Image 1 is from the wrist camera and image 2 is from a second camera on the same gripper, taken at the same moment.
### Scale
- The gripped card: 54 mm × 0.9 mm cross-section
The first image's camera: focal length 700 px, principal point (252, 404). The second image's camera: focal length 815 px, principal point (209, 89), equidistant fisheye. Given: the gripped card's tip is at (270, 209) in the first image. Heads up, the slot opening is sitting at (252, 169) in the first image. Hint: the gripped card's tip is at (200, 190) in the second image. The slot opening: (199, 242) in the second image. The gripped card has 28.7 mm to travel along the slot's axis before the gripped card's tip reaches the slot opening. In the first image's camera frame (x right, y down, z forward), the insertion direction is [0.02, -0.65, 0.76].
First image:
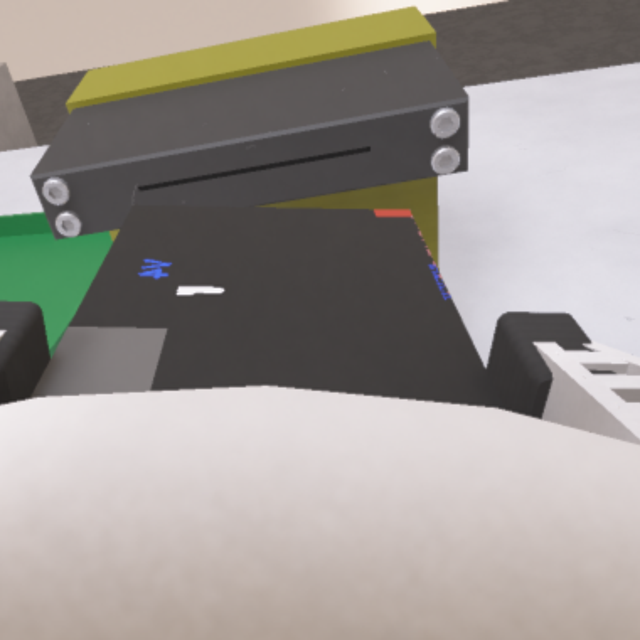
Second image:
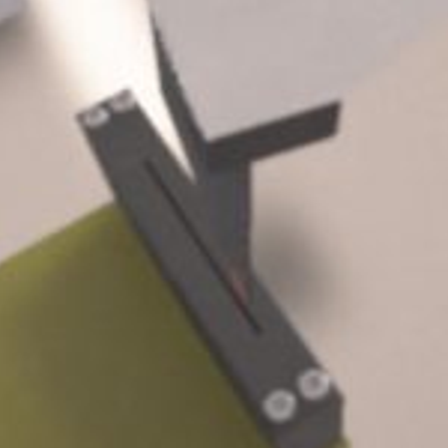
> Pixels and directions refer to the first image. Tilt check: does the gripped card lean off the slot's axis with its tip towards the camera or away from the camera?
Away
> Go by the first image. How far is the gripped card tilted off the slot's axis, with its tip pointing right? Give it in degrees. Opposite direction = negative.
1
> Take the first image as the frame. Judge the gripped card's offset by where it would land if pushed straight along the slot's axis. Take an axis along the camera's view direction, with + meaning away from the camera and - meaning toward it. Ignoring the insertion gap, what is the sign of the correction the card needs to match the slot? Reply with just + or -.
+
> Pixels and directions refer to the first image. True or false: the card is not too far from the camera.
True
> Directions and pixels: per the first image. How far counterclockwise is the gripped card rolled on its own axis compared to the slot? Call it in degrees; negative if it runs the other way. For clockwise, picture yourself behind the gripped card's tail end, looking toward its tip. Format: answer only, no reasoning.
-11
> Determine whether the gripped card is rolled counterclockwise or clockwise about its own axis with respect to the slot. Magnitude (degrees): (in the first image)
11 deg clockwise
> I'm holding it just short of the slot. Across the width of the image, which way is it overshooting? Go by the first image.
To the right.
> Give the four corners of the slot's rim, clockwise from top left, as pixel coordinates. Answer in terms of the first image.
(142, 185), (365, 147), (365, 152), (143, 190)
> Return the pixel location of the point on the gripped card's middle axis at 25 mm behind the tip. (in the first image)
(269, 258)
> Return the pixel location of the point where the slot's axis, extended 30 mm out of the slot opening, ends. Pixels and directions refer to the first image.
(249, 228)
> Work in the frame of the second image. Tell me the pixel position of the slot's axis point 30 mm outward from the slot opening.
(176, 177)
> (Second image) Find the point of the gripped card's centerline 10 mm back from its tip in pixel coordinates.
(198, 162)
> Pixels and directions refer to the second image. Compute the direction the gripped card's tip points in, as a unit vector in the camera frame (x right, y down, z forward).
[0.04, 0.64, 0.77]
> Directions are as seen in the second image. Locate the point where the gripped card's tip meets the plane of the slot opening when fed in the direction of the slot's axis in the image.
(219, 251)
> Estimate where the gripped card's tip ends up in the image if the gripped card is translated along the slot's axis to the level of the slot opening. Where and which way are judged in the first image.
(270, 154)
